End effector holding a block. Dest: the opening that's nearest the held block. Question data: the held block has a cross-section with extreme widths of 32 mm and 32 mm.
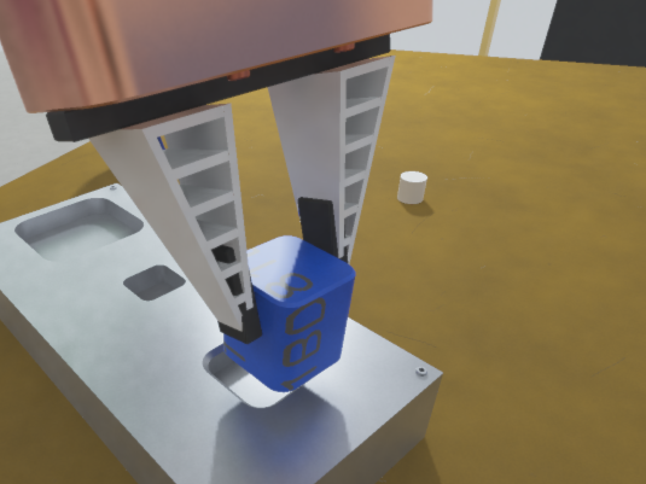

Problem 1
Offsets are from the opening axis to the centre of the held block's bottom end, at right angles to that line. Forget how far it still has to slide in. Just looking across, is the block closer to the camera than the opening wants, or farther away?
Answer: closer
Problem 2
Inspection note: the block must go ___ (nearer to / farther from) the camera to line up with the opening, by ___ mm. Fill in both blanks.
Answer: Farther from, 7.4 mm
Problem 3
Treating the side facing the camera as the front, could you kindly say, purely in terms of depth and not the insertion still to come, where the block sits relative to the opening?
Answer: In front of it
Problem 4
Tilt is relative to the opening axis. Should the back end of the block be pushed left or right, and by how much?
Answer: Left, 3°
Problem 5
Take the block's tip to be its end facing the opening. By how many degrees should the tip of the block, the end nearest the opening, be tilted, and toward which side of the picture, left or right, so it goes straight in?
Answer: 3° to the right
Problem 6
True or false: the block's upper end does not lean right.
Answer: false
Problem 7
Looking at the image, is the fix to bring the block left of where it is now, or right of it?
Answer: The fix is to bring it left.
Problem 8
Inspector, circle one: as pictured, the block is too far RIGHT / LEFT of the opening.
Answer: Right
